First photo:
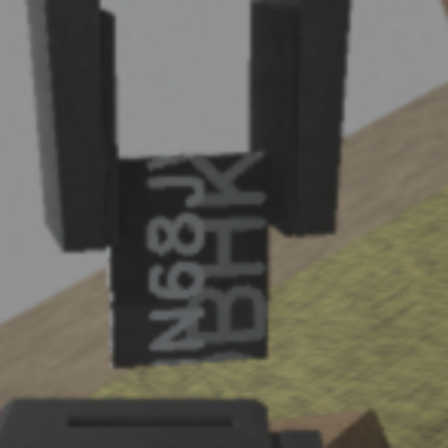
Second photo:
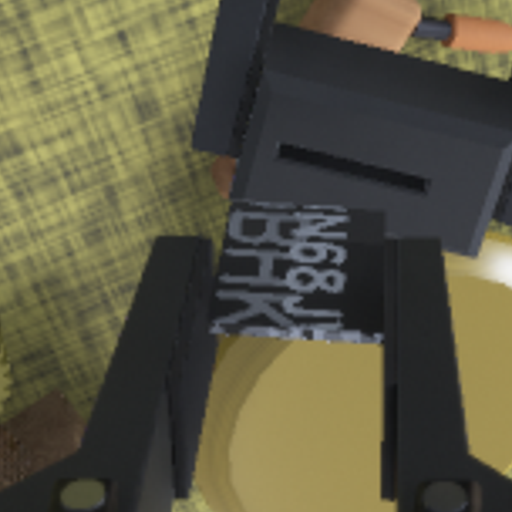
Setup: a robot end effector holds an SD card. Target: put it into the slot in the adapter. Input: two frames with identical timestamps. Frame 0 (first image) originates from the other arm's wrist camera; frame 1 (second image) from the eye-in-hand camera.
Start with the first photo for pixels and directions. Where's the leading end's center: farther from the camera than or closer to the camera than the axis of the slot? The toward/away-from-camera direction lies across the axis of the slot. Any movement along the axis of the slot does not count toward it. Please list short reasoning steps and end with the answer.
The first photo: leading end at (190, 362), slot at (151, 421)
The second photo: leading end at (308, 210), slot at (352, 169)
Let g be the gap along the axis, d the offset away from the first photo's camera, and s the offset to the right in the first photo
s ≈ 5.9 mm
In the first photo it looks 8.8 mm out along the axis: 0.92 g + 0.38 d - 0.01 s = 8.8
In the second photo it looks 6.8 mm out along the axis: 0.49 g + 0.86 d - 0.15 s = 6.8
Solving: g = 7.8 mm, d = 4.5 mm
=> Farther

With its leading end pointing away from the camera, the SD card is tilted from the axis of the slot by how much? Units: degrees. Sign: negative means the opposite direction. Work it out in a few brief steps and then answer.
If it were straight, the SD card would be seen about 70° from end-on
It's seen about 70° from end-on
Its back end leans 70 - 70 = 0°
=> 0

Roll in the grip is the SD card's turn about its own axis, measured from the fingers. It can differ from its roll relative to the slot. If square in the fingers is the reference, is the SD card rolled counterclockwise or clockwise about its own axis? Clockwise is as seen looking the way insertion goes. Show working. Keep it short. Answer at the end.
Across its leading end, its midline runs from (111, 367) to (266, 357)
Square in the fingers, that would run from (112, 369) to (265, 355)
So it's rolled about 4° clockwise
=> Clockwise

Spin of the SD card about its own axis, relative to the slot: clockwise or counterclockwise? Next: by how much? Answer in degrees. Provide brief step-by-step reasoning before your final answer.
Across its leading end, its midline runs from (111, 367) to (266, 357)
Matched to the slot, that would run from (111, 362) to (268, 362)
So it's rolled about 11° counterclockwise
=> 11° counterclockwise

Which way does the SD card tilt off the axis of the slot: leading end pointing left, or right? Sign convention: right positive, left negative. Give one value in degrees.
0

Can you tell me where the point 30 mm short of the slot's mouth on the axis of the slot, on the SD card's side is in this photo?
(149, 228)

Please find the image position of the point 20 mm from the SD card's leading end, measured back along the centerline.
(189, 235)

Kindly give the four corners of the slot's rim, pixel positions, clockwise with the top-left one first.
(71, 418), (233, 418), (233, 424), (69, 424)

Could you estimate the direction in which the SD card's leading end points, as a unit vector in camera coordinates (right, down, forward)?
[0.00, 0.96, 0.28]

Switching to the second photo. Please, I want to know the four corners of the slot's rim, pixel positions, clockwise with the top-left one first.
(280, 144), (428, 180), (424, 194), (276, 158)

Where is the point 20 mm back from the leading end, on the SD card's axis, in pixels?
(300, 283)

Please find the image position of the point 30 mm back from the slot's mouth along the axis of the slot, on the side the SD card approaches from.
(346, 274)

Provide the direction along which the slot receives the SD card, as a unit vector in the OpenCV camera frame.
[0.00, -0.41, 0.91]

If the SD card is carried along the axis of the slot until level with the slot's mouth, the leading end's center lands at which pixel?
(310, 185)

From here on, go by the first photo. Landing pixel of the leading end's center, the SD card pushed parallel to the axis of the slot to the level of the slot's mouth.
(190, 409)
